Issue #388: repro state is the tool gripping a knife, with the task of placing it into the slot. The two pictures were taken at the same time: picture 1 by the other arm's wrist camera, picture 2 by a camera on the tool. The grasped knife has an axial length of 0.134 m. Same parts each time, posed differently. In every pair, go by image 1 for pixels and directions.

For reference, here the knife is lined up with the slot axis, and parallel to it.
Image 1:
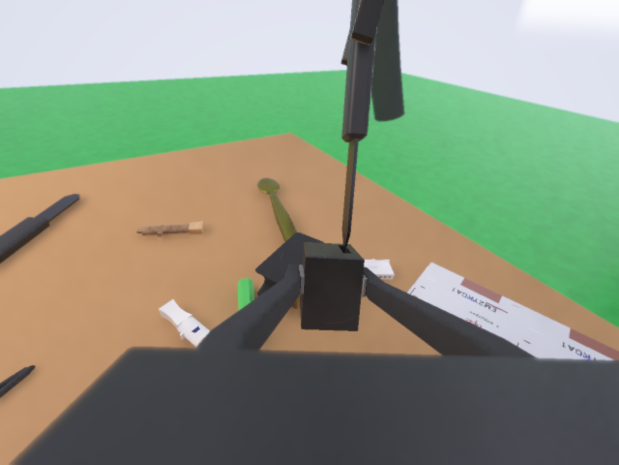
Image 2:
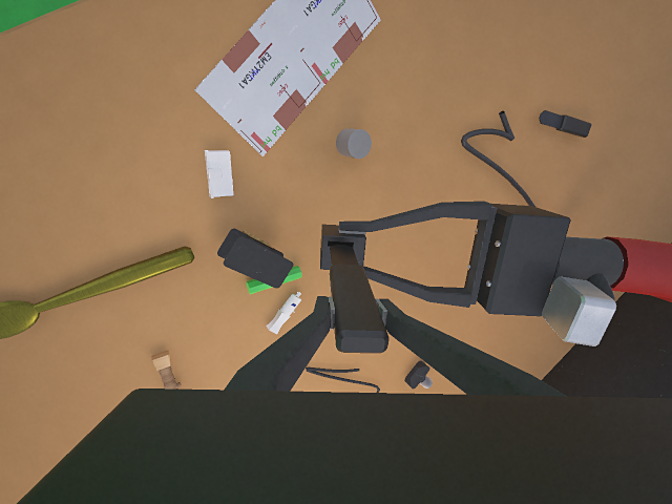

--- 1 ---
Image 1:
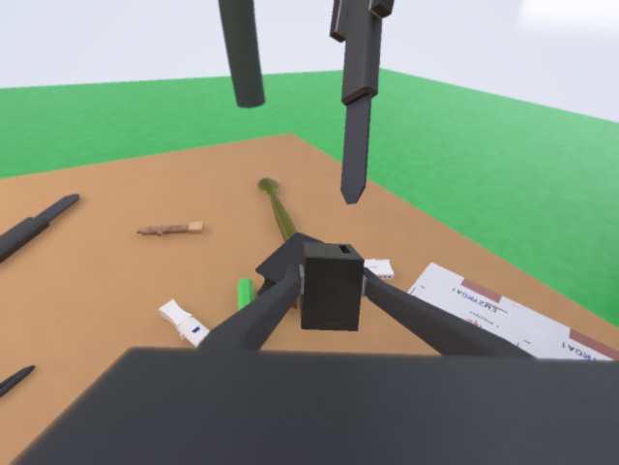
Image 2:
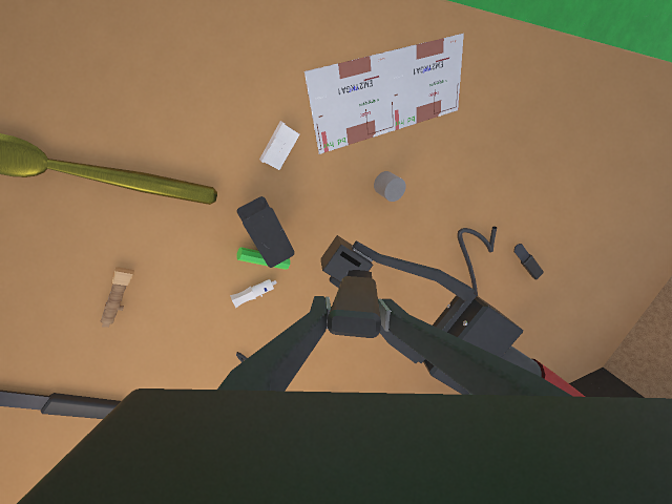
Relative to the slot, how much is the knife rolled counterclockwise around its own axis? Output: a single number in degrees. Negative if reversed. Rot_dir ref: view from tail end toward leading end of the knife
31
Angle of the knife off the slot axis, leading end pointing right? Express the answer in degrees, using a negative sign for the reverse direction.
1
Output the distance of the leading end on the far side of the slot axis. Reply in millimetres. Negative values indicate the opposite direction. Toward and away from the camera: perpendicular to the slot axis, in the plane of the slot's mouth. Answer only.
-5
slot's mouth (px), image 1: [344, 249]
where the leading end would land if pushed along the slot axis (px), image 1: [347, 251]
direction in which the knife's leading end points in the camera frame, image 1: [-0.08, 0.99, -0.08]

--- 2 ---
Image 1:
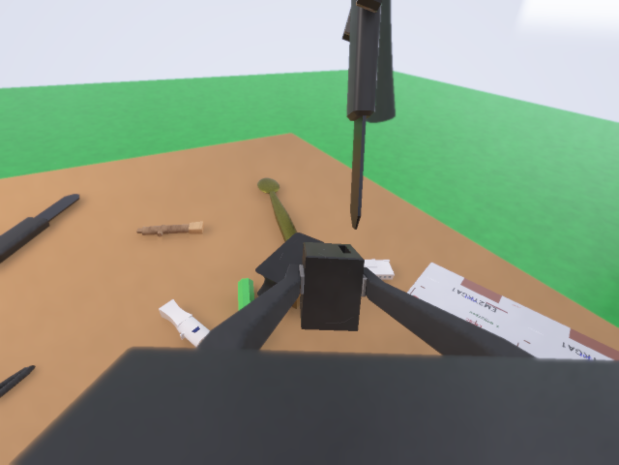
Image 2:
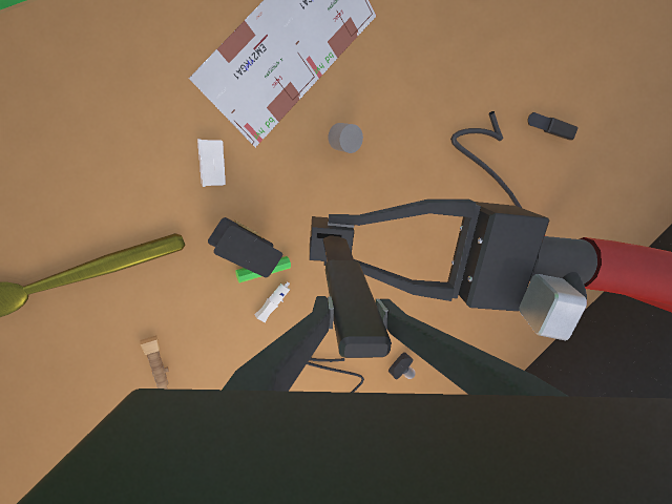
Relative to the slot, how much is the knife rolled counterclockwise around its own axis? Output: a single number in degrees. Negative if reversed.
2
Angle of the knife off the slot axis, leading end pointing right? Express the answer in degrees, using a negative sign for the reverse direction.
2
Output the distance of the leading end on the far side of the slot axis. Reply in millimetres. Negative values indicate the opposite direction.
-2
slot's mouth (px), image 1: [344, 249]
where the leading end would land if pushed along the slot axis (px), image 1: [352, 250]
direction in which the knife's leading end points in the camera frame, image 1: [-0.02, 0.98, 0.20]

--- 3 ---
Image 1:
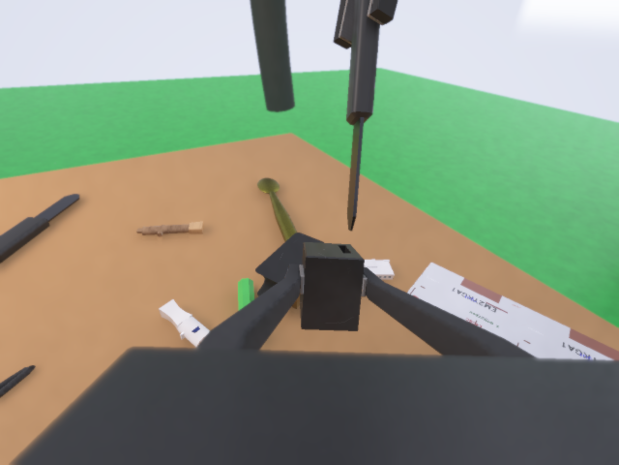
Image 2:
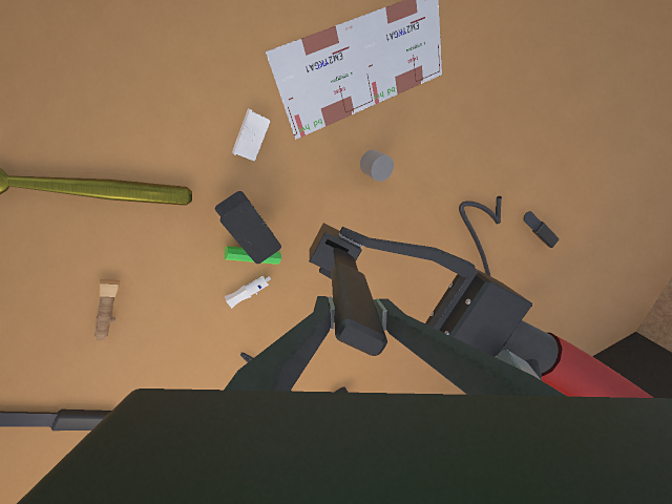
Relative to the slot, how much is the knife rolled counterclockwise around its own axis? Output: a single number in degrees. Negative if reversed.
0
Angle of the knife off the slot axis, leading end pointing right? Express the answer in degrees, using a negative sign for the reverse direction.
0
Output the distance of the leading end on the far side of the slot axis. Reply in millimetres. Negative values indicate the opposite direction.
-3
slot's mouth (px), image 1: [344, 249]
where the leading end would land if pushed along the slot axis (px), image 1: [348, 250]
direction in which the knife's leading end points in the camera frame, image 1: [-0.06, 0.99, 0.12]

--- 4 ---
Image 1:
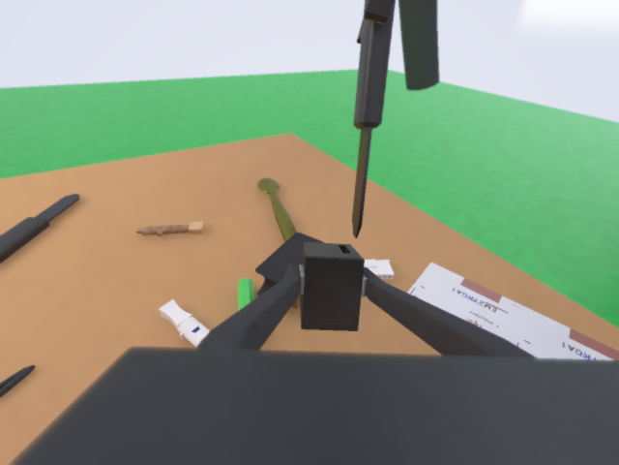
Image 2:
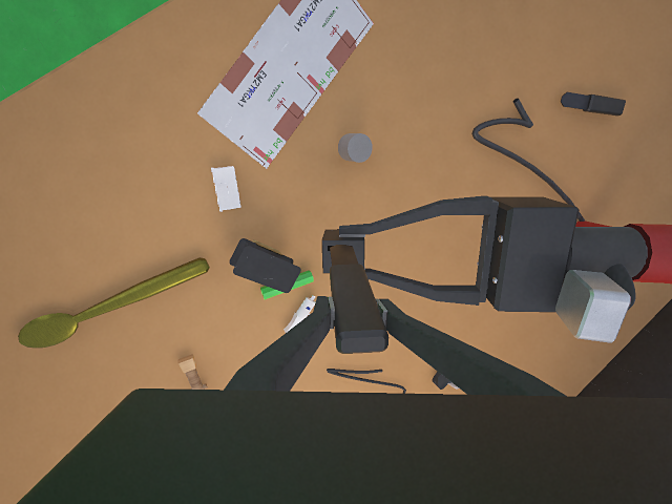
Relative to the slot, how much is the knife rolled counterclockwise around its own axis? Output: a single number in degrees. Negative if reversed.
0
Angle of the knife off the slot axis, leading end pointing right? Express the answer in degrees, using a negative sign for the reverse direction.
-1
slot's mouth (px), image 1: [344, 249]
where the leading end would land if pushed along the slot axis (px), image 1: [353, 249]
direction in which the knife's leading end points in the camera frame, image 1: [-0.06, 0.96, 0.26]

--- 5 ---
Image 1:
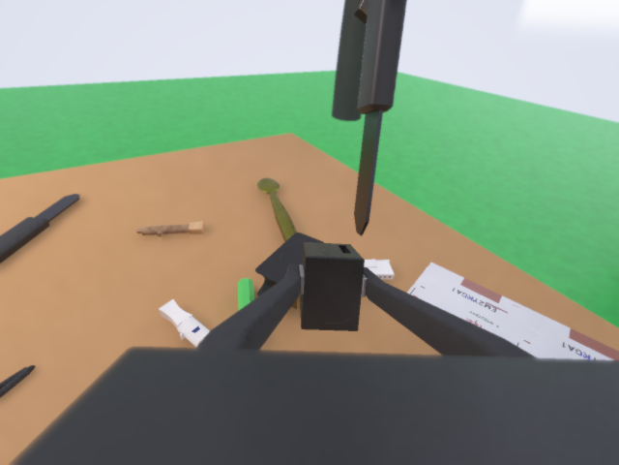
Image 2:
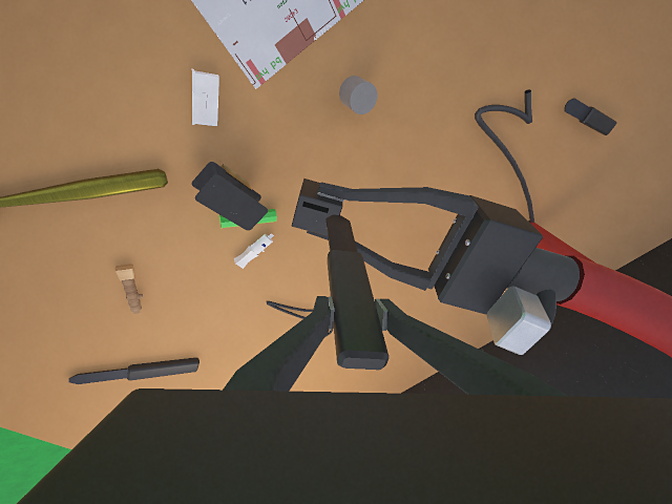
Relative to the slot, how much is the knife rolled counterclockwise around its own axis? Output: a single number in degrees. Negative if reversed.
7
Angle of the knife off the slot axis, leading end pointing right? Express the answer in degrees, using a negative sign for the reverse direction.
-1
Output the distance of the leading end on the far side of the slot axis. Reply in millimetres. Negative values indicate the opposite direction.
-15
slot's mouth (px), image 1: [344, 249]
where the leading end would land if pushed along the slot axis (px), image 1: [357, 256]
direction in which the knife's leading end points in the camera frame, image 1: [-0.07, 0.96, 0.26]
